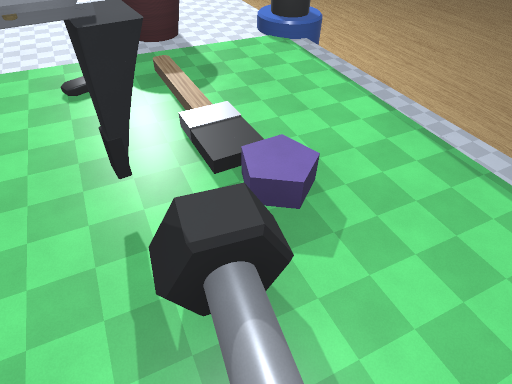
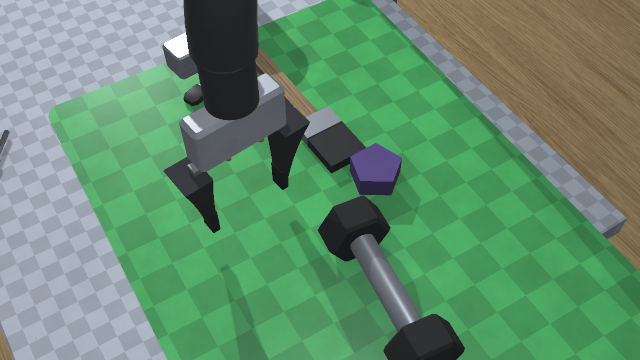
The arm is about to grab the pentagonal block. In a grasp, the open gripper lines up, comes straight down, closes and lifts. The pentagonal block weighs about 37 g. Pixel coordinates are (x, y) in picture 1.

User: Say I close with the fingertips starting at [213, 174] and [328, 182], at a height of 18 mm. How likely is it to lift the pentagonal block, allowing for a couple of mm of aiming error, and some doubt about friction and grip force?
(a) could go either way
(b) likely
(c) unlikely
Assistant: b
